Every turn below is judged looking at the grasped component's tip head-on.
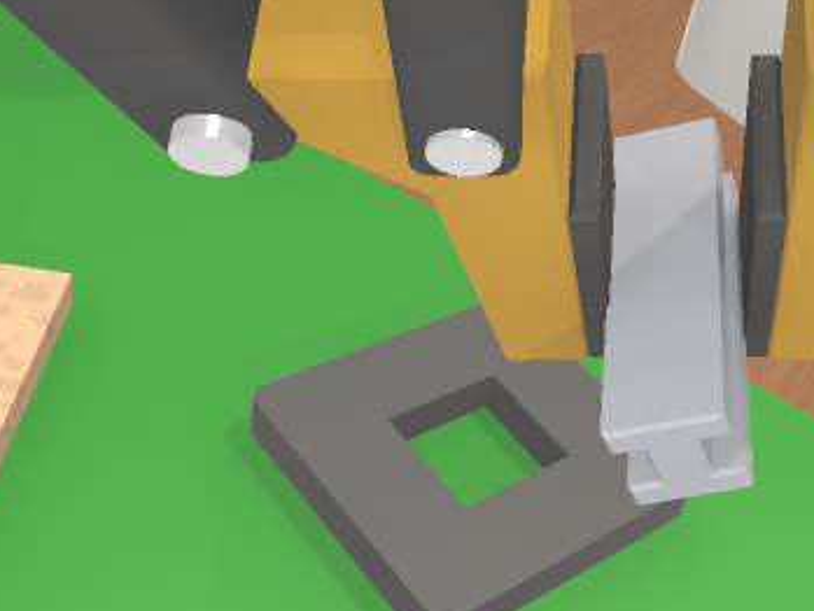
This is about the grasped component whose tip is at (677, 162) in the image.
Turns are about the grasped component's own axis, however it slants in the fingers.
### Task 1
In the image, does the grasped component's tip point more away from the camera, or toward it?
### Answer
away

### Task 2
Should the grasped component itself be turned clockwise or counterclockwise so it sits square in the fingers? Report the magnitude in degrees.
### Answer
counterclockwise, 15°
